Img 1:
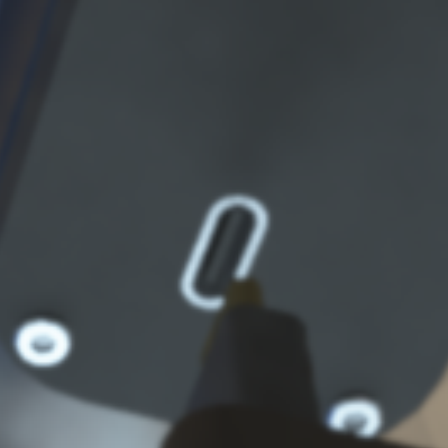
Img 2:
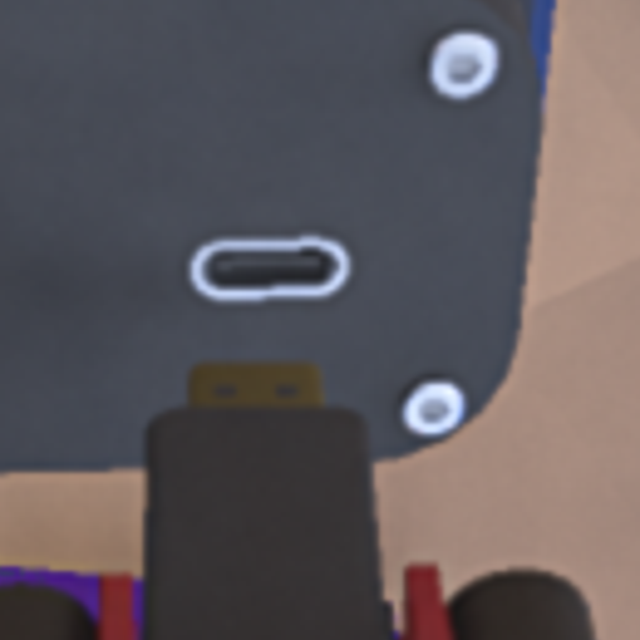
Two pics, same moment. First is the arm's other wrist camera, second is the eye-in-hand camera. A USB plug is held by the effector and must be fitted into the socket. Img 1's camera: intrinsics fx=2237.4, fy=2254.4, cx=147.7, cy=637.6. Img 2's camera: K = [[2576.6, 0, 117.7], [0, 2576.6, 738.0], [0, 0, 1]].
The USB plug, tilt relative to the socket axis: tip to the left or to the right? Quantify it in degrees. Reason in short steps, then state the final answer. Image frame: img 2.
Tip at [255, 375]
20 mm back along its center line: [261, 585]
If it were straight, that would be at [274, 590]
The difference has a component of 12.7 px to the left
At about 17.86 px/mm, that's 12.7 / 17.86 = 0.7 mm
Its tail end leans asin(0.7 / 20) = 2° that way, so its tip points to the right
=> Right, 2°
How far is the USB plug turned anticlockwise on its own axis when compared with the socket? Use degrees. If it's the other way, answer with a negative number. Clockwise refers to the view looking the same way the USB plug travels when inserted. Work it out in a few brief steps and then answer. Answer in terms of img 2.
Across its tip, its midline runs from [188, 376] to [321, 375]
Matched to the socket, that would run from [188, 375] to [321, 375]
So it's rolled about 0°
=> 0
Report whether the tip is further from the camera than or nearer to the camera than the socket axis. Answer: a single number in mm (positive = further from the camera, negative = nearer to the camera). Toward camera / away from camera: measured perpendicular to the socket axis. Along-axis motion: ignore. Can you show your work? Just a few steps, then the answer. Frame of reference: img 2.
Img 2: tip at [255, 375], socket at [269, 268]
Img 1: tip at [230, 322], socket at [224, 252]
Let g be the gap along the axis, d the offset away from img 2's camera, and s the offset to the right in img 2
s ≈ -1.6 mm
In img 2 it looks 6.4 mm out along the axis: 0.57 g + 0.82 d + 0.01 s = 6.4
In img 1 it looks 4.9 mm out along the axis: 0.57 g - 0.24 d + 0.78 s = 4.9
Solving: g = 10.9 mm, d = 0.3 mm
=> 0.3
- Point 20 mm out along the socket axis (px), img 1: [236, 423]
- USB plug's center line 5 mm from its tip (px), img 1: [236, 364]
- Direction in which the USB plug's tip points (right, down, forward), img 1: [-0.05, -0.68, 0.73]
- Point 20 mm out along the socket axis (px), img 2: [289, 462]
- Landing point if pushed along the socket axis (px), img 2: [245, 275]
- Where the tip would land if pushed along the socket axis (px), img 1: [224, 234]
